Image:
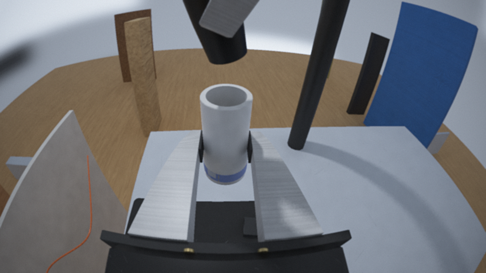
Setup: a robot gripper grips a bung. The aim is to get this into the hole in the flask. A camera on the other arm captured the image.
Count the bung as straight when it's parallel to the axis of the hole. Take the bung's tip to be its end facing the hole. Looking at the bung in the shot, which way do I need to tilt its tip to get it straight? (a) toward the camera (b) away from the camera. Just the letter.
a
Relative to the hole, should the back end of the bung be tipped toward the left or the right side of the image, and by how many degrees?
Toward the right side, 16 degrees
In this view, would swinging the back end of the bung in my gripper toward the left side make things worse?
Yes
